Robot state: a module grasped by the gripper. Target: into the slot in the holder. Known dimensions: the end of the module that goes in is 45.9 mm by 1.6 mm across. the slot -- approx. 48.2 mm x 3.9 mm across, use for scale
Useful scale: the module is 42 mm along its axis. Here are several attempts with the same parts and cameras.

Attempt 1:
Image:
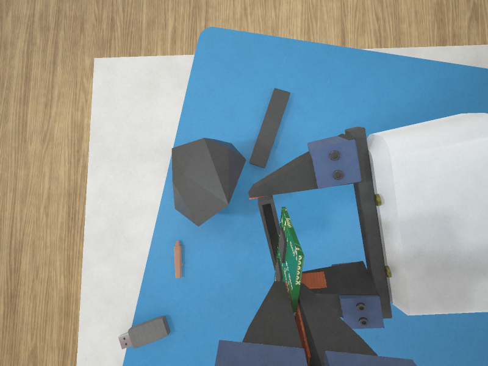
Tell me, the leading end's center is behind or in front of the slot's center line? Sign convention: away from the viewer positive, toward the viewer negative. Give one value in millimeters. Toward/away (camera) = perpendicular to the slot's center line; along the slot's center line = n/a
0.4
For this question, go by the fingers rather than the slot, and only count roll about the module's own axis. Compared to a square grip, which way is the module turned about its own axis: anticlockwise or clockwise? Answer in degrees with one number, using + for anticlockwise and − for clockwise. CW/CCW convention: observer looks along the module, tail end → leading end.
0
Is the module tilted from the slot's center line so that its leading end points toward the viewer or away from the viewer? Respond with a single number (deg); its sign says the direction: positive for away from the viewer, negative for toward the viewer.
0
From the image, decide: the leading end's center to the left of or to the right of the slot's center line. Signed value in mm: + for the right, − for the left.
0.1
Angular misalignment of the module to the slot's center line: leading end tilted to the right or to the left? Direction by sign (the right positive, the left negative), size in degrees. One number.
0
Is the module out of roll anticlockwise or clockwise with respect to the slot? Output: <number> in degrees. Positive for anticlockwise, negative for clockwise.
-18
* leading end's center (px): x=278, y=253
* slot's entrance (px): x=278, y=252
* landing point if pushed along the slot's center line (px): x=278, y=253
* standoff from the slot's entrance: 0.2 mm

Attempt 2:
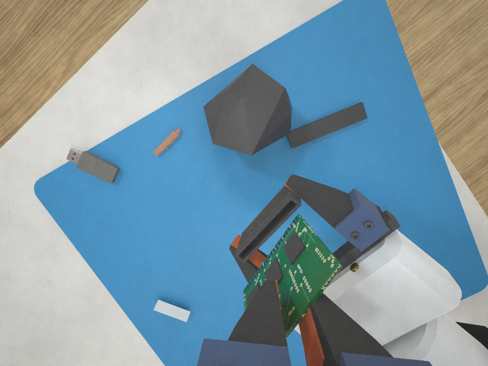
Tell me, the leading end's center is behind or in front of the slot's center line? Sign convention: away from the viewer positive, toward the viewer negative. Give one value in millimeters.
-2.2
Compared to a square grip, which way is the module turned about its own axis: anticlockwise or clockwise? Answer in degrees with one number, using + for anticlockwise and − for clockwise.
-29
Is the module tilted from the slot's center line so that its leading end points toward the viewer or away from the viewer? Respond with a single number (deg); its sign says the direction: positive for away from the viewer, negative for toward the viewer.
13
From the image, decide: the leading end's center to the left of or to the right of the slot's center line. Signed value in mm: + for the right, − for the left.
4.3
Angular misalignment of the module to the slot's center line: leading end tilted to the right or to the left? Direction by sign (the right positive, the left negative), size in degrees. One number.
-12
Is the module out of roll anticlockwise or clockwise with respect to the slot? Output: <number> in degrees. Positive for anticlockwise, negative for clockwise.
3
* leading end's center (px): x=271, y=253
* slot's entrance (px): x=265, y=232
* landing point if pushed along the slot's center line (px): x=273, y=230
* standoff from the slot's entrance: 19.0 mm

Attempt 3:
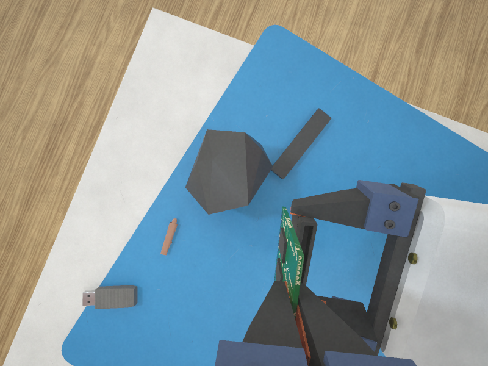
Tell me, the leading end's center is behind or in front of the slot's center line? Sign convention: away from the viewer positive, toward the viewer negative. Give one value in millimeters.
-12.8
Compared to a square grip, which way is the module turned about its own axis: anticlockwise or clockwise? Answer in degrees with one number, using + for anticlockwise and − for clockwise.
0
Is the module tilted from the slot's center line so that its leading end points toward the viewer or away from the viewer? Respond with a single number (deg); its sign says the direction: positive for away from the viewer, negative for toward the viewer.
0
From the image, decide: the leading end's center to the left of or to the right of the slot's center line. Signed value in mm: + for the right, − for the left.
-7.7
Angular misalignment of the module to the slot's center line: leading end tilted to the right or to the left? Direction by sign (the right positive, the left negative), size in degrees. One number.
0
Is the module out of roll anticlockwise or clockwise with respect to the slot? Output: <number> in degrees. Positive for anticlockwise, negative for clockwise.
2
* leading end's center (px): x=278, y=253
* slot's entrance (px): x=300, y=272
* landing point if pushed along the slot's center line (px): x=278, y=252
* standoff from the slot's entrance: 0.6 mm

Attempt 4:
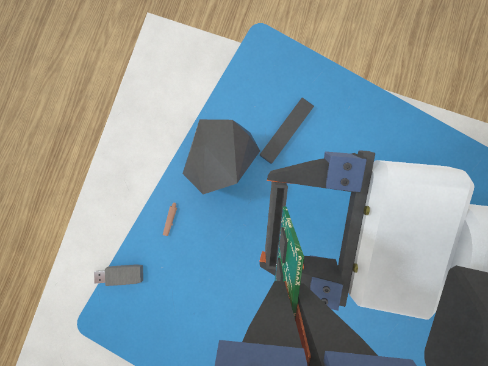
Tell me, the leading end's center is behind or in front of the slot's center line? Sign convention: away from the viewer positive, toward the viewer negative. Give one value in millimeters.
0.5
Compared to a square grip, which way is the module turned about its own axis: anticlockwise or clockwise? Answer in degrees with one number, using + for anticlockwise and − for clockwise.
0
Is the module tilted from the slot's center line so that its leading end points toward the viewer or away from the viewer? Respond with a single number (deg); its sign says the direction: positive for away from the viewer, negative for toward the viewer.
0
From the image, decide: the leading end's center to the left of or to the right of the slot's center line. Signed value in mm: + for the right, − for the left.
-0.8
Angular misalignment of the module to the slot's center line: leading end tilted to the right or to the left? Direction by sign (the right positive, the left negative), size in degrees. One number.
0
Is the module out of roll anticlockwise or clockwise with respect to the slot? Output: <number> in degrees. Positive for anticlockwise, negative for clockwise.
0
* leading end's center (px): x=279, y=252
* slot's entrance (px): x=276, y=229
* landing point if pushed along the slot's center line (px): x=275, y=230
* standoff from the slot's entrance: 25.4 mm

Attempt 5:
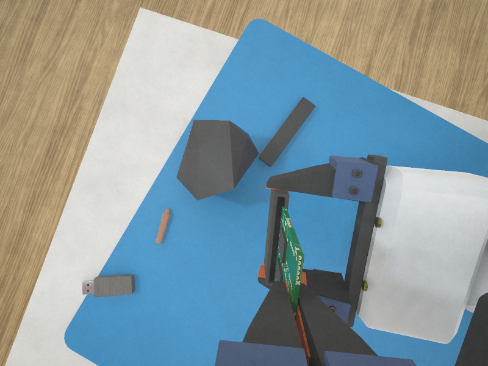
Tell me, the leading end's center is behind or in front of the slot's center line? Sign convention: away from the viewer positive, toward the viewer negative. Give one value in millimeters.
0.0
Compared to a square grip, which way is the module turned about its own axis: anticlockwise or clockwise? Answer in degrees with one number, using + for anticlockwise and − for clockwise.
0
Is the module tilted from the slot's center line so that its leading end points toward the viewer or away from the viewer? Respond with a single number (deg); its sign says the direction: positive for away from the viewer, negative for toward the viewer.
0
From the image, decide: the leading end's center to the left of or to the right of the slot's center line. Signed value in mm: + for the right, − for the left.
0.0
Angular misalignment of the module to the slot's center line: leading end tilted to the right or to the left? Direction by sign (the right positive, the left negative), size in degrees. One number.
0
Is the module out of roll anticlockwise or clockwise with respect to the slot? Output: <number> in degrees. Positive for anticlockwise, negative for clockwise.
0
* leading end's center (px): x=278, y=253
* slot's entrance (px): x=276, y=242
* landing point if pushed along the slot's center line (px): x=276, y=242
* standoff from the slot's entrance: 10.9 mm

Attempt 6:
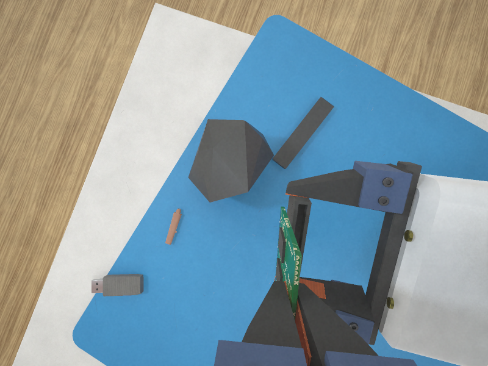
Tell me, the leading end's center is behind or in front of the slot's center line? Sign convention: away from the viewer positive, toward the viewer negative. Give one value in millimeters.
-2.8
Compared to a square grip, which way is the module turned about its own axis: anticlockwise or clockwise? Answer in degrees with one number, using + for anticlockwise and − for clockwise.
2
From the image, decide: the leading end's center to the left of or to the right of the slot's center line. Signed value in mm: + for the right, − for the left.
-8.0
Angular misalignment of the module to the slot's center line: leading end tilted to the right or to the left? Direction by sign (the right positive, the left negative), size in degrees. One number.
-2
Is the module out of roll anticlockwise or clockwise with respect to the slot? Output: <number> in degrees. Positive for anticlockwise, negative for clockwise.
3
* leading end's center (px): x=278, y=253
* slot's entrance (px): x=295, y=252
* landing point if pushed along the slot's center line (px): x=278, y=249
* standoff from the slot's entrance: 3.5 mm
